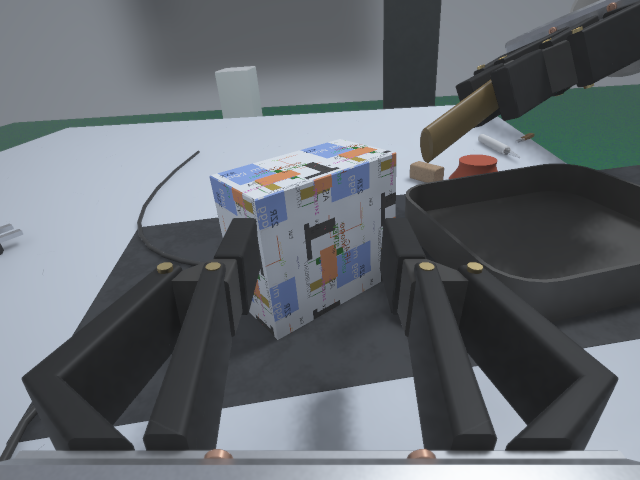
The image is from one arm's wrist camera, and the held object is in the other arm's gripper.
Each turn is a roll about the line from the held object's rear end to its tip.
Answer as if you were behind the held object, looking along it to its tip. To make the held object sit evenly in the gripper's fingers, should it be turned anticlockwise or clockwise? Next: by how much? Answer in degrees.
clockwise, 28°
